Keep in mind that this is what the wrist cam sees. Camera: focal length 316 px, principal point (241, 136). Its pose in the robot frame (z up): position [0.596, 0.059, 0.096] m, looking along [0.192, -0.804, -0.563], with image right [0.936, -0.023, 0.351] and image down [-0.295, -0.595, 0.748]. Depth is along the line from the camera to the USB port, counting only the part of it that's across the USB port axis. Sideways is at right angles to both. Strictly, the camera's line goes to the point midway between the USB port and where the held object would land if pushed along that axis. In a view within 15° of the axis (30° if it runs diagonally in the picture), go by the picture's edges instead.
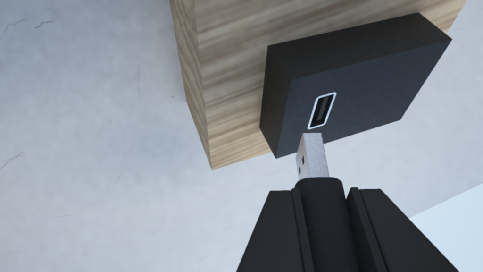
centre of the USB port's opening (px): (321, 111)
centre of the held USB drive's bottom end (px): (307, 145)
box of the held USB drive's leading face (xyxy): [295, 132, 321, 157]
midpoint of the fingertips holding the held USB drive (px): (318, 207)
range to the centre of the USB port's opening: 9.0 cm
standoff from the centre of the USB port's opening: 9.1 mm
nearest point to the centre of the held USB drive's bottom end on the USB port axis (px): (338, 136)
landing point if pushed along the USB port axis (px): (291, 119)

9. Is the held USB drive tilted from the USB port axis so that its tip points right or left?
right

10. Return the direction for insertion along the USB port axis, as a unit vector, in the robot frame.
[0.00, 0.00, -1.00]

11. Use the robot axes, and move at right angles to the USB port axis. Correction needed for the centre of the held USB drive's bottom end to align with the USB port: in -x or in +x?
+x

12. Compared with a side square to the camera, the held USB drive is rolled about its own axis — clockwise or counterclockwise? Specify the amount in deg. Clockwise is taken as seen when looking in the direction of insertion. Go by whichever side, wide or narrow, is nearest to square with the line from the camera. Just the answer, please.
clockwise, 14.6°

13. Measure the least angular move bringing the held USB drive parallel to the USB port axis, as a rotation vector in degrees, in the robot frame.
[-3, 19, 0]

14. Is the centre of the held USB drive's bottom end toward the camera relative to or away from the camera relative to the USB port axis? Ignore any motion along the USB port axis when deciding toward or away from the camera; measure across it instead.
toward

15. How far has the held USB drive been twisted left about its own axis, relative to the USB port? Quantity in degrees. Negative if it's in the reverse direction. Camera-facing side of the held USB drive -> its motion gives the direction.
1.8
